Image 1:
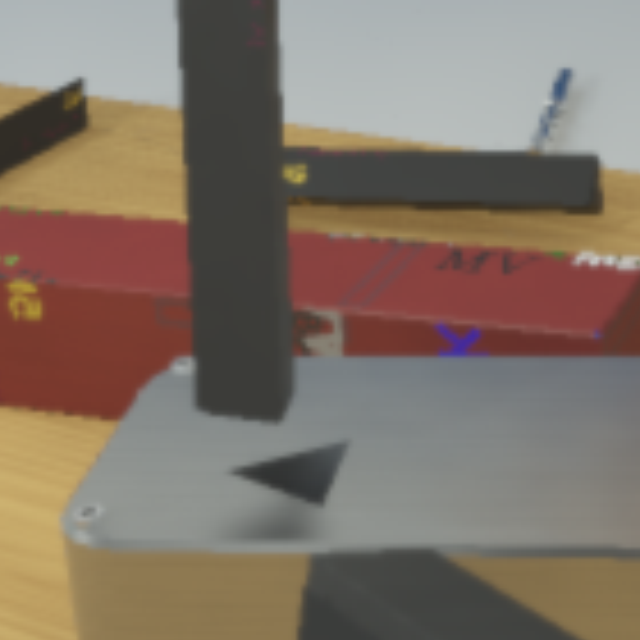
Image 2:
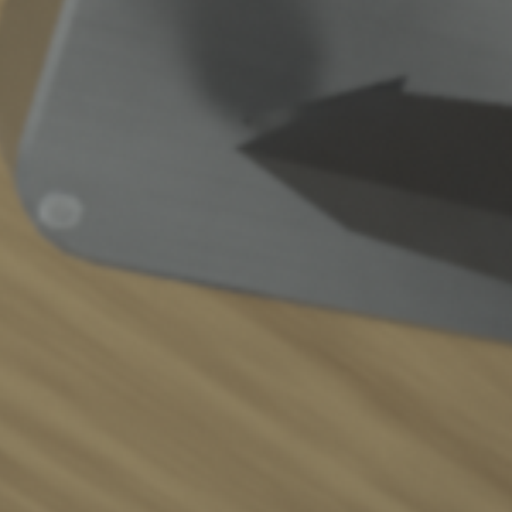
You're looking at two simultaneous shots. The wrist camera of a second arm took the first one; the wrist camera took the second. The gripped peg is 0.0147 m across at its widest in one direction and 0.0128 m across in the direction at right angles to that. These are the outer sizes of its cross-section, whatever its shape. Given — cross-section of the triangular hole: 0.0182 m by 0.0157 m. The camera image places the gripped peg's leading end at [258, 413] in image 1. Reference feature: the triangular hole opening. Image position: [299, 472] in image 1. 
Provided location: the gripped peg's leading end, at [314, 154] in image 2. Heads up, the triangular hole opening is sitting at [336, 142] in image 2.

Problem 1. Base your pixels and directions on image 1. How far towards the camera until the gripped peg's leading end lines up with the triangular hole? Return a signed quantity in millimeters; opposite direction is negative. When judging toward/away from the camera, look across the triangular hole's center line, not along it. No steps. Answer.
1.4

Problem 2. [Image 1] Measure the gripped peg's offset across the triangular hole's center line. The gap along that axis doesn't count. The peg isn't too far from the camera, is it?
Yes, it is.
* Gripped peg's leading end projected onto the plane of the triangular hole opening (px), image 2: [293, 132]
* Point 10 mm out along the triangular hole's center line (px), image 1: [292, 405]
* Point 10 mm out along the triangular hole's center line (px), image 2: [362, 168]
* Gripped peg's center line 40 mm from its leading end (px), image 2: [463, 189]
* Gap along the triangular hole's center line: 8.8 mm
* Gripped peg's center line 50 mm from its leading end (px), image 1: [241, 44]
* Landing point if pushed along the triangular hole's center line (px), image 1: [264, 471]

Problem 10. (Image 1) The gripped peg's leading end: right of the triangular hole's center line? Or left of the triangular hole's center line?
Left

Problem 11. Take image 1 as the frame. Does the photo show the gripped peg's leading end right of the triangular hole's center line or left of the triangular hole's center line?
Left

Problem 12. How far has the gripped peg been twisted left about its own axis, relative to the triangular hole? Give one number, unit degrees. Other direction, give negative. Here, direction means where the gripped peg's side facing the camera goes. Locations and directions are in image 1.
-8

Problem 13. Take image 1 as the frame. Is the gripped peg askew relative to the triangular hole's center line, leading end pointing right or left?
Left

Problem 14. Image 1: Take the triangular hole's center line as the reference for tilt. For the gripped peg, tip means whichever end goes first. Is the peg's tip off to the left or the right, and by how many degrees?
The left, 3°
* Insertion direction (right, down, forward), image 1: [0.07, 0.97, 0.24]

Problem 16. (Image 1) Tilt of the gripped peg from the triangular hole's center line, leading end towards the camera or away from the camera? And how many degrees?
Towards, 11°
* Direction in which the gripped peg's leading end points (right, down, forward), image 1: [0.04, 1.00, 0.04]
